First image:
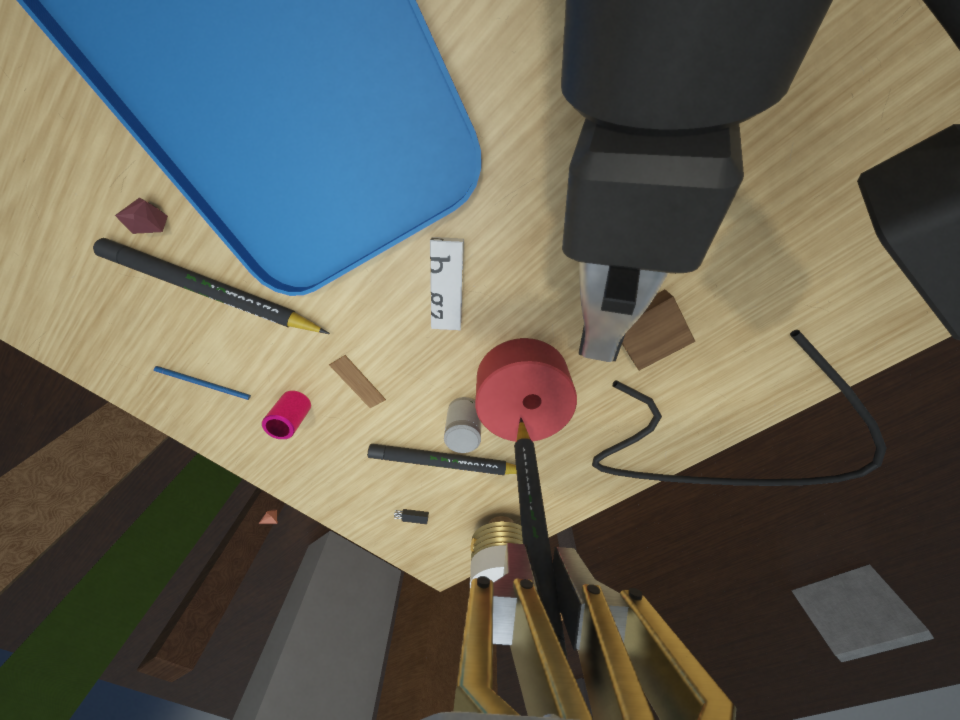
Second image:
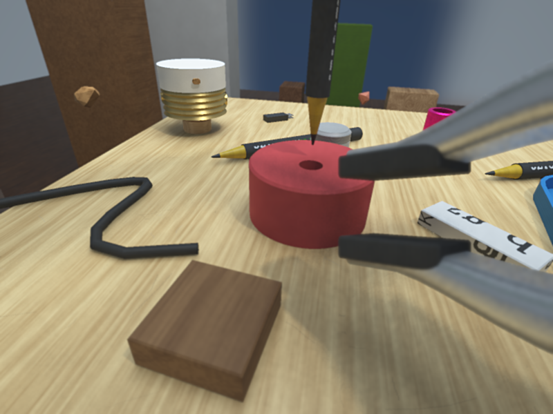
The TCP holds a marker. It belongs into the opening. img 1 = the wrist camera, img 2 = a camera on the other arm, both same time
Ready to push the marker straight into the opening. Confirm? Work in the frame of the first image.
Not yet. Move the marker 8.9 mm to the right and 6.5 mm toward the viewer. Then slide it straight in.
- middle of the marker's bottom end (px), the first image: [520, 417]
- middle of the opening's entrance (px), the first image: [532, 401]
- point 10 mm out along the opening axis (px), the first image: [533, 411]
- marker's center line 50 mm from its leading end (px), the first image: [528, 476]
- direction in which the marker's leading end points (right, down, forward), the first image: [0.02, -0.51, 0.86]
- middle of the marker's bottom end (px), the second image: [312, 144]
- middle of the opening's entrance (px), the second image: [310, 165]
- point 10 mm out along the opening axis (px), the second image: [312, 147]
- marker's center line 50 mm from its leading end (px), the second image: [322, 42]
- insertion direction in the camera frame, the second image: [-0.03, 0.85, 0.52]
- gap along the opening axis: 7.1 mm
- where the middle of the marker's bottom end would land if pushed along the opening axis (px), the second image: [311, 156]
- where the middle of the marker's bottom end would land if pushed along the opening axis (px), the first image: [520, 411]
